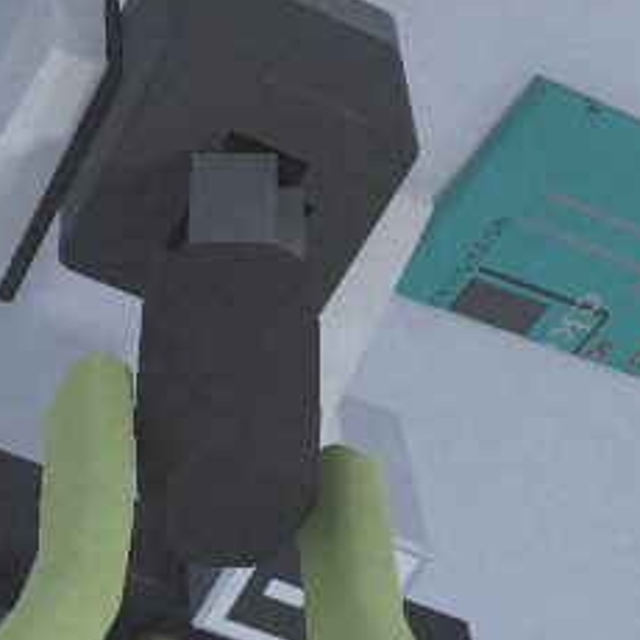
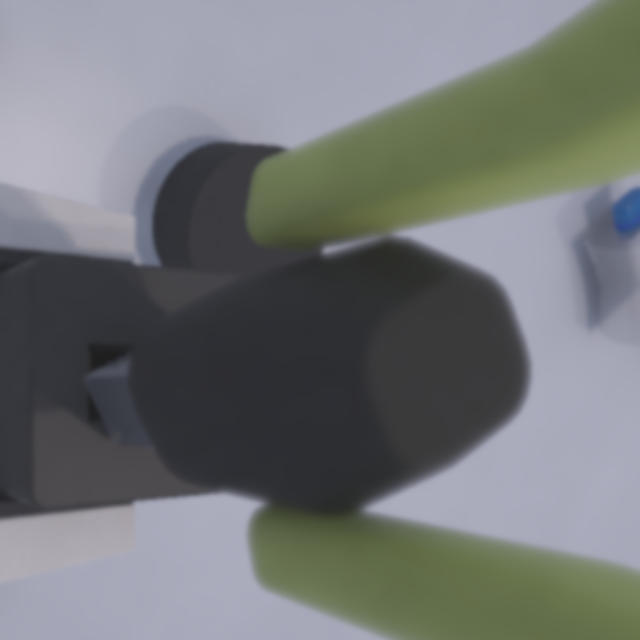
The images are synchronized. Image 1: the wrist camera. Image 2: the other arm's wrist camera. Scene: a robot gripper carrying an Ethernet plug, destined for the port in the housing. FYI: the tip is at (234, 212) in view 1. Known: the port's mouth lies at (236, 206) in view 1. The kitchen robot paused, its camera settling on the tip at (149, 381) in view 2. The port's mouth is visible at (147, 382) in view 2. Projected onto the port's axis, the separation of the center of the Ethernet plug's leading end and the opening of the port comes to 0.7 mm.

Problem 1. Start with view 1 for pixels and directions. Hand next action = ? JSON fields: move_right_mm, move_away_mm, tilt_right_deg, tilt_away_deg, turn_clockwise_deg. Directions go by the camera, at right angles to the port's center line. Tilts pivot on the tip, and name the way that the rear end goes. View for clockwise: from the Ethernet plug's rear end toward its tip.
{"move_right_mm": 0.1, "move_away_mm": -0.1, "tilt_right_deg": 3, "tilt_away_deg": -4, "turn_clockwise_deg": 27}
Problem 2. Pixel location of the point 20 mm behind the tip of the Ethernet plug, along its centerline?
(229, 368)
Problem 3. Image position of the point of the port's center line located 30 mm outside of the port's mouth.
(250, 428)
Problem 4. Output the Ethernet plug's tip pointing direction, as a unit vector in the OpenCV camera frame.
[0.04, -0.68, 0.74]
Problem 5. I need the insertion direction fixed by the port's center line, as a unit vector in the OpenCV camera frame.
[-0.01, -0.63, 0.78]
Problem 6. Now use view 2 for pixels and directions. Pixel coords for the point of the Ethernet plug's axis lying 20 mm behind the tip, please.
(269, 376)
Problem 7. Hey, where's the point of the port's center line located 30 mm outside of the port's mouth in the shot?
(394, 382)
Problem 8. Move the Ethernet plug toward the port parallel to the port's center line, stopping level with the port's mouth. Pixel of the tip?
(146, 381)
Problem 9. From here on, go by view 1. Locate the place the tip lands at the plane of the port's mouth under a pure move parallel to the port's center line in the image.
(234, 207)
